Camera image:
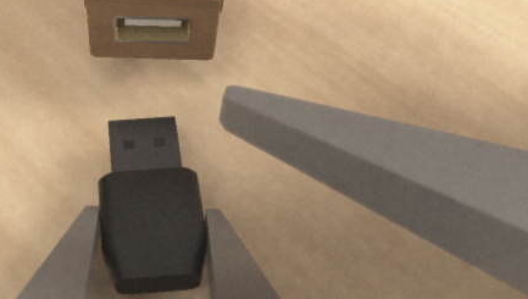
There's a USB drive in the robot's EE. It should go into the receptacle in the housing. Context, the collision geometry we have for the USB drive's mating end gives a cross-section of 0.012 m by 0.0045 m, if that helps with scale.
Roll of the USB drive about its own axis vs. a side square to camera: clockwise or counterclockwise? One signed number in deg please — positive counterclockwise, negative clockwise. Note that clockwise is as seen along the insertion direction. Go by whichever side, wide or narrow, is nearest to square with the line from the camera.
-4

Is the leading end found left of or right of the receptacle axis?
left

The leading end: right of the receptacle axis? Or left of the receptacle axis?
left

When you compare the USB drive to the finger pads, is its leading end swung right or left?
left

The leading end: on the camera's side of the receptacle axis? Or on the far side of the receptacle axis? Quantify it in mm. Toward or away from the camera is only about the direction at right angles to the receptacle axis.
far side, 13.0 mm

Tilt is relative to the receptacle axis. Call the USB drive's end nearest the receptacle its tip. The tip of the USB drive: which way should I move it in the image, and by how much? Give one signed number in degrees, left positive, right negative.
-7°

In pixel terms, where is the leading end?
(141, 125)

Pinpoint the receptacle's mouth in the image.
(152, 30)

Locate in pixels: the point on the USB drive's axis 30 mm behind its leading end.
(157, 279)

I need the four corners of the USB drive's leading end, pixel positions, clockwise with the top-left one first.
(107, 119), (175, 115), (174, 130), (108, 135)

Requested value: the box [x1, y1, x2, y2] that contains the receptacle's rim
[115, 18, 190, 41]

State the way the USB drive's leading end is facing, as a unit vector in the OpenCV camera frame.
[-0.08, -0.84, 0.54]

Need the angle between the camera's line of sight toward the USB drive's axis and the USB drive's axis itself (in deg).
53°

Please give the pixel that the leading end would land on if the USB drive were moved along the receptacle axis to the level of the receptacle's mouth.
(143, 80)
